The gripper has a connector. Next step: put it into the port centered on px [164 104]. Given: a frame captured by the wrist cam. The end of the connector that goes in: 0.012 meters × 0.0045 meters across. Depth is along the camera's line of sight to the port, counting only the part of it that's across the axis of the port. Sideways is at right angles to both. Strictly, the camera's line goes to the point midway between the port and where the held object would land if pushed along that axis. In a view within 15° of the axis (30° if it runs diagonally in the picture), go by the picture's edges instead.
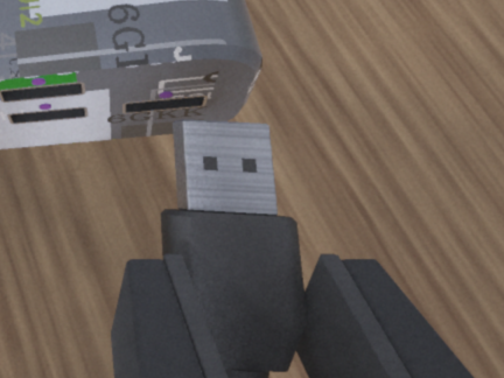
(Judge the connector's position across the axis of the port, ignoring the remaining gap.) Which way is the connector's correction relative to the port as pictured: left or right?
Left

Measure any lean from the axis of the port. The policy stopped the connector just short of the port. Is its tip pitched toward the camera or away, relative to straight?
Its tip is pitched toward the camera.

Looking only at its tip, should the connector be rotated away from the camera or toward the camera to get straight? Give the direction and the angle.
Away from the camera, 12.1°

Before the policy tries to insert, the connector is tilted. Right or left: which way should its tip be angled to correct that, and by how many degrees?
Left, 9.2 degrees

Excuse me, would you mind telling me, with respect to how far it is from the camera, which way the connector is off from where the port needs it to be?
Too near the camera

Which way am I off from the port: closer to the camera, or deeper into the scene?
Closer to the camera.

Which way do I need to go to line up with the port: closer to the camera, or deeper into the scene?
Deeper into the scene.
